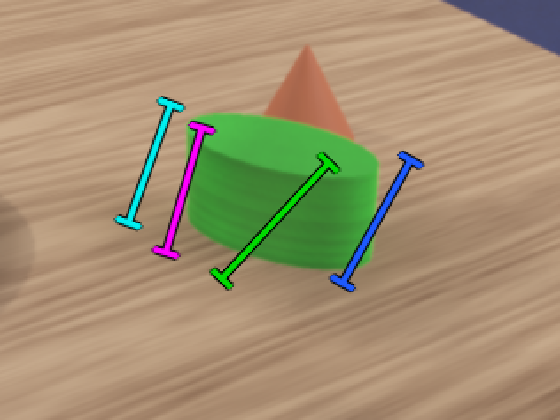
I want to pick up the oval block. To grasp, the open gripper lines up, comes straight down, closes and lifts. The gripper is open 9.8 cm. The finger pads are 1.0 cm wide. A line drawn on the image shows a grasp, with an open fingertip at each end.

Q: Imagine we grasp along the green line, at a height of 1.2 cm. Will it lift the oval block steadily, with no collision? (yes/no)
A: yes
